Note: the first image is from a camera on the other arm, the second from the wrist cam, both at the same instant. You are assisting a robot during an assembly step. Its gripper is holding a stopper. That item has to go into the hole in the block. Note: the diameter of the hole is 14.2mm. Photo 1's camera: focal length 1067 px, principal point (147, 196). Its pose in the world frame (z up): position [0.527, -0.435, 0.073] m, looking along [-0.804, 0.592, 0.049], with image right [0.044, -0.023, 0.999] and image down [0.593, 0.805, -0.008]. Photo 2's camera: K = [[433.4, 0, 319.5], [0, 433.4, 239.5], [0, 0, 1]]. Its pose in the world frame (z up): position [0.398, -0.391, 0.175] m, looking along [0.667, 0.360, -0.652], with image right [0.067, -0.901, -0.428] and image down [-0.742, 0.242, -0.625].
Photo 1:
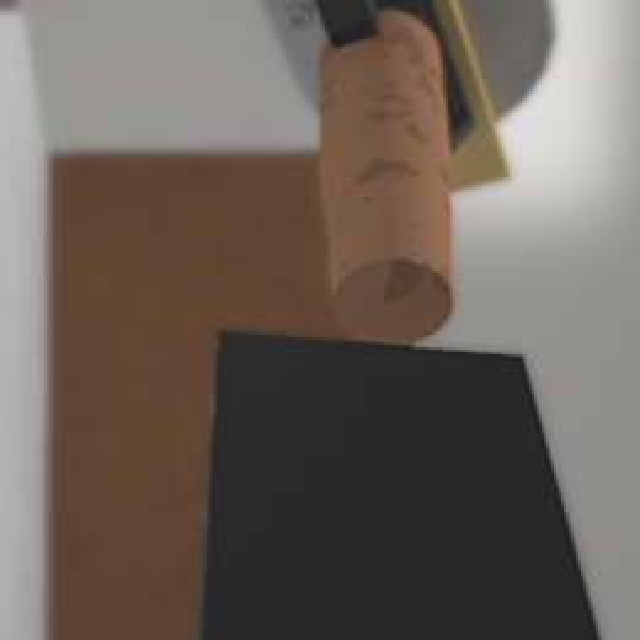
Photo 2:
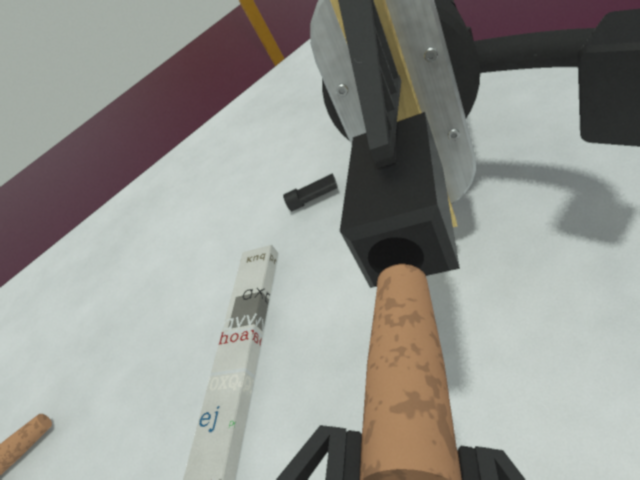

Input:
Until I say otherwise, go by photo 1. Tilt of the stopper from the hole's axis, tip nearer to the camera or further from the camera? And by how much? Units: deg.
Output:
1 degree further

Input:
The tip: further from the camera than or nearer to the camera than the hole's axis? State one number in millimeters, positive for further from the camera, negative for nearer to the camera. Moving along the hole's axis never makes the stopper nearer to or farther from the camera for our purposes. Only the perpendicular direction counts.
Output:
-1.9

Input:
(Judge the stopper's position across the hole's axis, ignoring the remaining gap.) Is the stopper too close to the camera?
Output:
Yes.

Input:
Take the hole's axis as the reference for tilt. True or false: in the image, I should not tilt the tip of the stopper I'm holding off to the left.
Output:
True

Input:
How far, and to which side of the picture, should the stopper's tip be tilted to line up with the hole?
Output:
3° to the right

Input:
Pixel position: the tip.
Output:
(392, 304)

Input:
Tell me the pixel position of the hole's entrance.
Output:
(339, 444)

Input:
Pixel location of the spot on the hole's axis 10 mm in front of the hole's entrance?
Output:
(333, 357)

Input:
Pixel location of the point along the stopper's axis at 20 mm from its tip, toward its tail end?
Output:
(385, 175)

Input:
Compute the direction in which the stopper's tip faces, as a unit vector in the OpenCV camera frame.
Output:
[-0.14, 0.60, -0.79]

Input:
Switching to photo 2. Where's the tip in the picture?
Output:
(402, 283)

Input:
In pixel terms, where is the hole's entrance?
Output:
(395, 258)

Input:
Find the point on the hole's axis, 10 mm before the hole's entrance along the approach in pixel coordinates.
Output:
(395, 287)

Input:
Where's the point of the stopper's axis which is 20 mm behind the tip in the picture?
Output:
(404, 357)

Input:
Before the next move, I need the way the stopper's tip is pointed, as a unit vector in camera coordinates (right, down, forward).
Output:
[0.12, -0.61, 0.78]

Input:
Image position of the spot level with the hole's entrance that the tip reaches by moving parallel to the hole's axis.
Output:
(401, 240)

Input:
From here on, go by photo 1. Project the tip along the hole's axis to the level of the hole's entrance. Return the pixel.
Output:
(409, 423)
